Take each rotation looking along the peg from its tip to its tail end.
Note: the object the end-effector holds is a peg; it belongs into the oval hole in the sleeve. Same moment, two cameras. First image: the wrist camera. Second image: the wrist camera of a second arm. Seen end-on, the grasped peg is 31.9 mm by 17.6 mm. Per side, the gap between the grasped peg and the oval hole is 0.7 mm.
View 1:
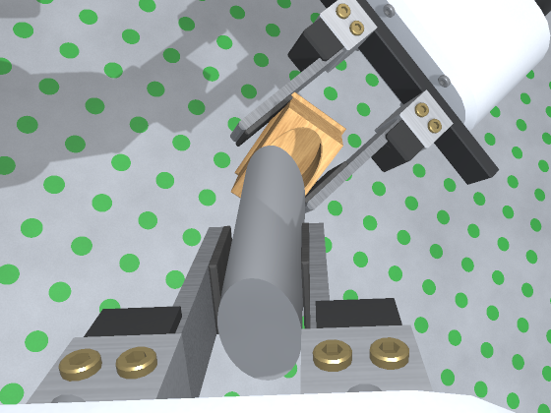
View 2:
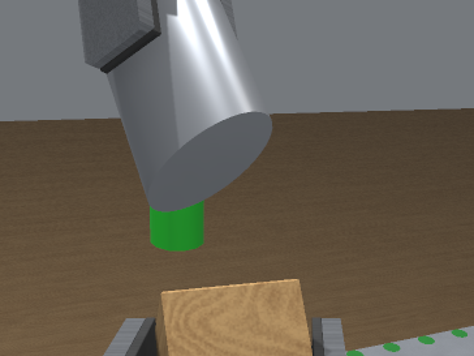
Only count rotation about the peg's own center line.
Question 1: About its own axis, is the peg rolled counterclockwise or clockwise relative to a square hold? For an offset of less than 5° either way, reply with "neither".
neither
